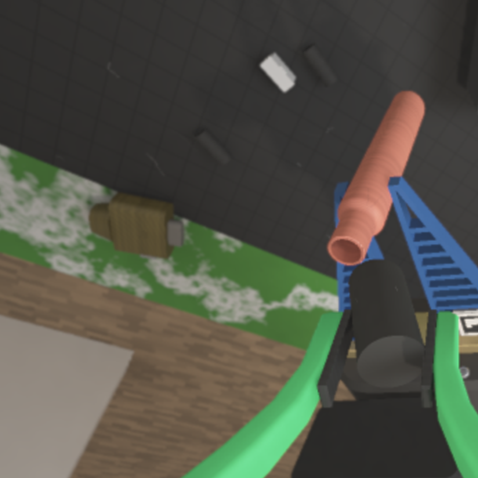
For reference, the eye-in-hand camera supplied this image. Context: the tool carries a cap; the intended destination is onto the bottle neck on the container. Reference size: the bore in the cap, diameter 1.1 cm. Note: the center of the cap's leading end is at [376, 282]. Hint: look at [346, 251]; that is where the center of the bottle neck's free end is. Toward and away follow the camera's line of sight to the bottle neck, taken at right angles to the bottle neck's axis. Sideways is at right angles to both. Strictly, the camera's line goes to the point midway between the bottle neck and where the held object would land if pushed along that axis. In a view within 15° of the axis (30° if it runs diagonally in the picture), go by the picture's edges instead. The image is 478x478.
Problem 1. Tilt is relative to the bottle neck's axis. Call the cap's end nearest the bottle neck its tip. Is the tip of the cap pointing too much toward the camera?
No
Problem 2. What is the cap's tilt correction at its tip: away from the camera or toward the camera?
The tip needs 16° toward the camera.
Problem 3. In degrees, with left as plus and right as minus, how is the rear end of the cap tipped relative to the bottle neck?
-15°
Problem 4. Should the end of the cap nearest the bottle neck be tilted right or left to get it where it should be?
right
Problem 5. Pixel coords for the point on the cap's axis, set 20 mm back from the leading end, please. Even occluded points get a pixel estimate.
[386, 330]
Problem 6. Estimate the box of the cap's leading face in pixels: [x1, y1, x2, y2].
[348, 258, 404, 304]
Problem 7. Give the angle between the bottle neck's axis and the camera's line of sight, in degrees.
43 degrees
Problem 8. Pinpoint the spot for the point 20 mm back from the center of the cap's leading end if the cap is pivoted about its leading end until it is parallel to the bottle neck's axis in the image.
[357, 341]
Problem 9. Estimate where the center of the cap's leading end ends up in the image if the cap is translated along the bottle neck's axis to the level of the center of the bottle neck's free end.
[385, 256]
